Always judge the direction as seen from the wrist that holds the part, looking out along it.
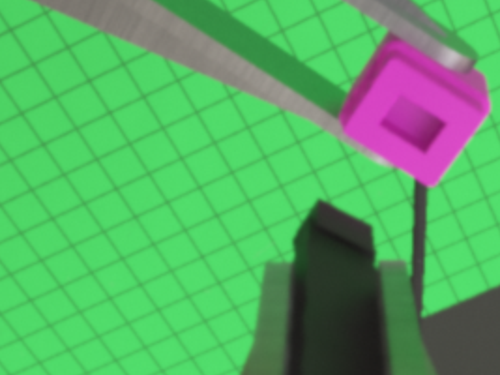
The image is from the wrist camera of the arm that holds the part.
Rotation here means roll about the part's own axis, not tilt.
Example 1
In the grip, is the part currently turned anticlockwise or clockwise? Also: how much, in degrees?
clockwise, 31 degrees

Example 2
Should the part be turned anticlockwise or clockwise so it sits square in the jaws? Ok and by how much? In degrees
anticlockwise, 31 degrees
